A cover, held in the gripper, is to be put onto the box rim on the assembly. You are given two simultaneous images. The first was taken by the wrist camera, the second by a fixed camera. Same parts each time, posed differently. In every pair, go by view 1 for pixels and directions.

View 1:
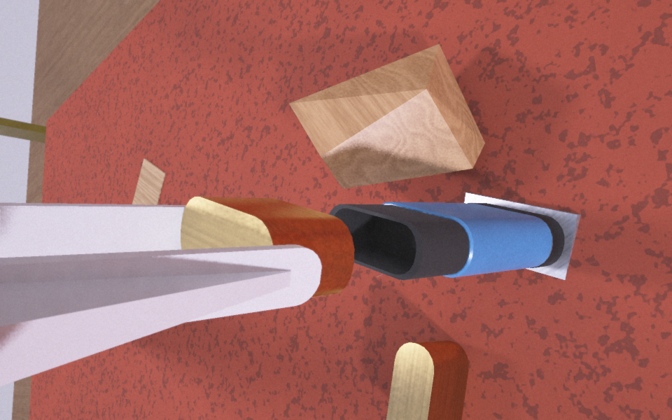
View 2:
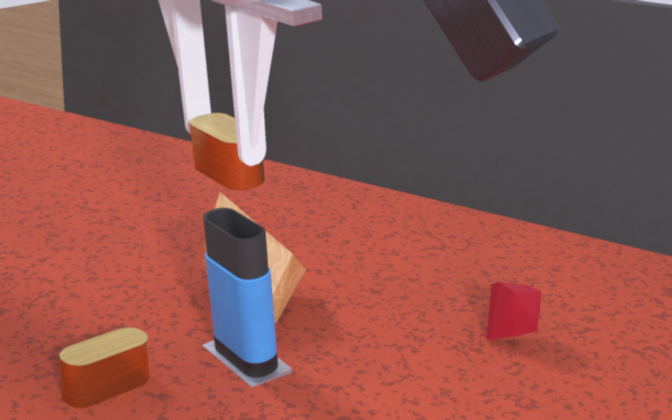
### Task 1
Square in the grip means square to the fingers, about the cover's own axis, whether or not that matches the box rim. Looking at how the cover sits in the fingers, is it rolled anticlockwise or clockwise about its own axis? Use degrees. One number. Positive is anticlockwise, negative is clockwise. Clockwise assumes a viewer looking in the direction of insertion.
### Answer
0.0

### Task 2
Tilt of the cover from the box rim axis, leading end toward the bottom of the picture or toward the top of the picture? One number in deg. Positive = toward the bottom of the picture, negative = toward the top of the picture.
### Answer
0.0

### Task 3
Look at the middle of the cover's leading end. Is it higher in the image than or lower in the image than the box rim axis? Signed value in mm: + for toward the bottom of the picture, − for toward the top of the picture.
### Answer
0

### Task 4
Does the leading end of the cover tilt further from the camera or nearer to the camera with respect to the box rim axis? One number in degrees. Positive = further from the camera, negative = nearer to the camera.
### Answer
0.0
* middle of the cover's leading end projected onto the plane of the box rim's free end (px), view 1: (369, 239)

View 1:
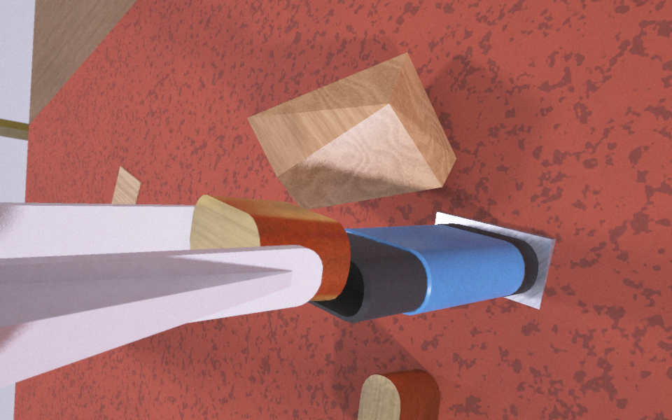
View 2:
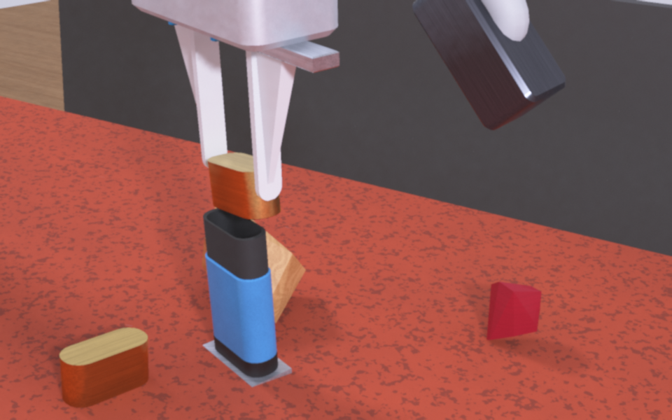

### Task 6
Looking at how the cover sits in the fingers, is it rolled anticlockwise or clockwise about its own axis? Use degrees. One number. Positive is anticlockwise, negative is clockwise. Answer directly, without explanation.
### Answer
-0.2

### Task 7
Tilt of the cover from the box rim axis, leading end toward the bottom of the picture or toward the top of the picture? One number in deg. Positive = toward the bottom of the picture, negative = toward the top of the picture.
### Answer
+5.5

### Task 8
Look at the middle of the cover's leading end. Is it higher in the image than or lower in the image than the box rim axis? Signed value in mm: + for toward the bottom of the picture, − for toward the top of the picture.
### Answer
-7

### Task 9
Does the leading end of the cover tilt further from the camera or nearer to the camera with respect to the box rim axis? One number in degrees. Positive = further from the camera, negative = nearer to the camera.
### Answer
-6.8
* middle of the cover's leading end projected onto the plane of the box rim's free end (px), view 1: (319, 246)
